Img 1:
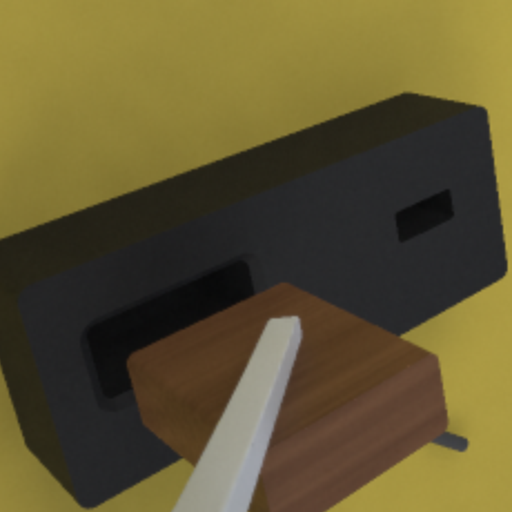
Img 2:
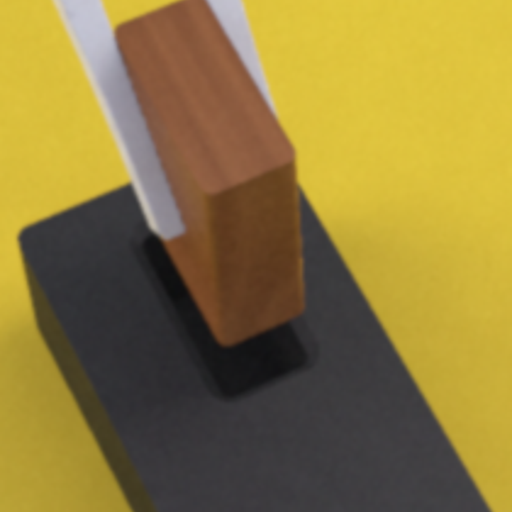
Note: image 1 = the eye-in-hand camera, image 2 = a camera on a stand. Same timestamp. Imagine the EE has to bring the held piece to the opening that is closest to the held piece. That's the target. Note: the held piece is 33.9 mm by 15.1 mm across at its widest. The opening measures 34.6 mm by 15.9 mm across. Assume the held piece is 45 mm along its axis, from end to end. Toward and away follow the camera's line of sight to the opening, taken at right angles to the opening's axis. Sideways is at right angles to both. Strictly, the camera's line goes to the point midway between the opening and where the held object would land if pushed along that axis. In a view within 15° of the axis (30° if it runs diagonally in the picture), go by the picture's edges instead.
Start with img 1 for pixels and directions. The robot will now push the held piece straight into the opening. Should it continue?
Yes. It's lined up and straight, so guide it straight in.
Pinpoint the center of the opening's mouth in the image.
(183, 329)
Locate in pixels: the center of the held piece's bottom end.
(220, 351)
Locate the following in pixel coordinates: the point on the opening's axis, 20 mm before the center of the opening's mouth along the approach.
(234, 361)
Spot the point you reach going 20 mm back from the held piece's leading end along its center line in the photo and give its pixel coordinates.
(276, 387)
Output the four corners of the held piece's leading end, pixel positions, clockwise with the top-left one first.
(124, 356), (289, 279), (303, 346), (144, 430)
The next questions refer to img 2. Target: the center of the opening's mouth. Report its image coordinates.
(223, 294)
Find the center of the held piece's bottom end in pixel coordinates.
(219, 249)
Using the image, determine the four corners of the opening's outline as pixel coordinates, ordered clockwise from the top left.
(136, 234), (221, 198), (312, 356), (224, 395)
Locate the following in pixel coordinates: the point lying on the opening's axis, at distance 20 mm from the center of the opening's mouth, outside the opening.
(216, 231)
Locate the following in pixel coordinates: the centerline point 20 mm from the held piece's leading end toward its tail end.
(213, 182)
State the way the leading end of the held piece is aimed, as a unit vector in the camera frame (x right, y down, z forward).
[-0.03, 0.51, 0.86]
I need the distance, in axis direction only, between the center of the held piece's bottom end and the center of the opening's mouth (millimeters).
14.7
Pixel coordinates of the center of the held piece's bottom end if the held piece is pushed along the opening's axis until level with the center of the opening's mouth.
(224, 294)
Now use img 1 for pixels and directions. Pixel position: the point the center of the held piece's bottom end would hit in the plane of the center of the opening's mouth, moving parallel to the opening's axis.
(184, 328)
